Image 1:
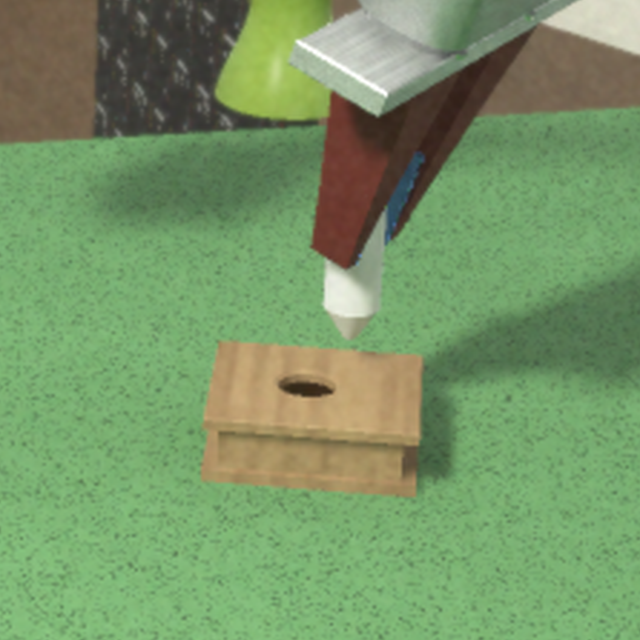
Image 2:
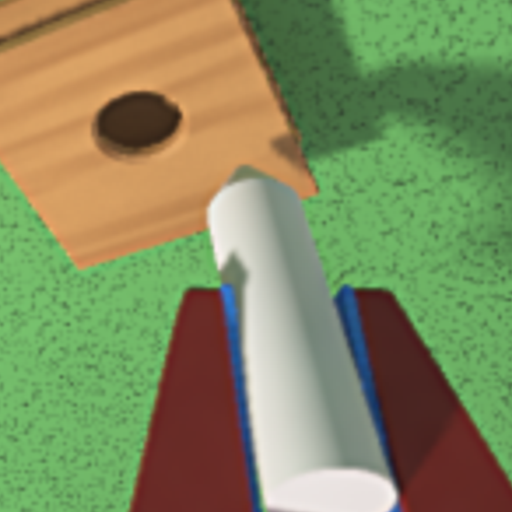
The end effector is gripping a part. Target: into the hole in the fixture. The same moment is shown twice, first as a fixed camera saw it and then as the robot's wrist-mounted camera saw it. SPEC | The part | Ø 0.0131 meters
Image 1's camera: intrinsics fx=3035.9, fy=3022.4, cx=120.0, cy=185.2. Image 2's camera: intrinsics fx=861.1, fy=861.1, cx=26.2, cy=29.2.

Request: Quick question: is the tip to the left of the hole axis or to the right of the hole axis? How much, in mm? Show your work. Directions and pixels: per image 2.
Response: Tip at [244, 172], hole at [140, 128]
Gap along the axis ≈ 6.9 mm
Pushed straight in, it lands at [236, 140]
Its miss has a component of 91.5 px right
Scale that way ≈ 6.56 px/mm
Offset = 91.5 / 6.56 = 13.9 mm
Answer: right, 13.9 mm
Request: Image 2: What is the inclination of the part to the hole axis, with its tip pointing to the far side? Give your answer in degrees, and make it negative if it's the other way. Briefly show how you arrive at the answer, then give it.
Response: If it were straight, the part would be seen about 46° from end-on
It's seen about 46° from end-on
Its tail end leans 46 - 46 = 0°
Answer: 0
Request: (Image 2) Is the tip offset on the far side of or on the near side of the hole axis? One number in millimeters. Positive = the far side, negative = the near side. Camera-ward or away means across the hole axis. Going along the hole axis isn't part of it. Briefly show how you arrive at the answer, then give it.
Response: Image 2: tip at [244, 172], hole at [140, 128]
Image 1: tip at [349, 336], hole at [307, 383]
Let g be the gap along the axis, d the offset away from image 2's camera, and s the offset to the right in image 2
s ≈ 14.0 mm
In image 2 it looks 8.1 mm out along the axis: 0.67 g + 0.74 d - 0.06 s = 8.1
In image 1 it looks 11.3 mm out along the axis: 0.91 g - 0.11 d + 0.4 s = 11.3
Solving: g = 7.0 mm, d = 5.8 mm
Answer: 5.8
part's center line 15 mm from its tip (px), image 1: [353, 277]
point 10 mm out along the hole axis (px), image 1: [309, 343]
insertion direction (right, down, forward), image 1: [-0.03, 0.93, 0.36]
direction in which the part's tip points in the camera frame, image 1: [-0.03, 0.93, 0.36]
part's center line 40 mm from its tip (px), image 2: [311, 429]
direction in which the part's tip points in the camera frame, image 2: [0.02, -0.57, 0.82]
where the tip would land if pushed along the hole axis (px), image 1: [348, 363]
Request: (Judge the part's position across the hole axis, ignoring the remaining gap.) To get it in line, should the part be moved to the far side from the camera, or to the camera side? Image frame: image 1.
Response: To the camera side, 12.1 mm.
